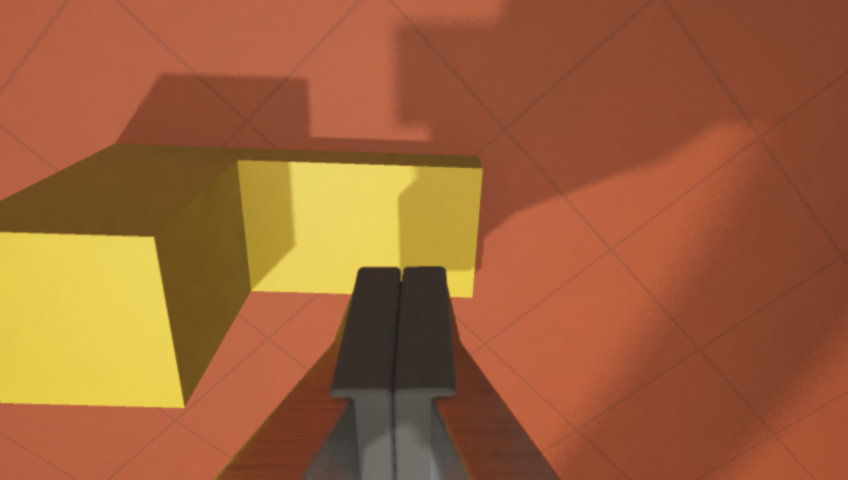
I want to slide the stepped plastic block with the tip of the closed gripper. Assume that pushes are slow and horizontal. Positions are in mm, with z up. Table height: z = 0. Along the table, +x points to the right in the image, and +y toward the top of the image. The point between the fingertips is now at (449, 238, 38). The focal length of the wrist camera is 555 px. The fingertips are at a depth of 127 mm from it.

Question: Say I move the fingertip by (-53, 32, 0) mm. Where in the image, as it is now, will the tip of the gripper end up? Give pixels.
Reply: (143, 174)

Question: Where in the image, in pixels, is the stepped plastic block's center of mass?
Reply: (206, 247)

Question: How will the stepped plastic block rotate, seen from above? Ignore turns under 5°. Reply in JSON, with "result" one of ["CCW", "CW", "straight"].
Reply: {"result": "CCW"}

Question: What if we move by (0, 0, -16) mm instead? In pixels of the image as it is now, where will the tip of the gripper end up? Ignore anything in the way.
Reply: (405, 276)
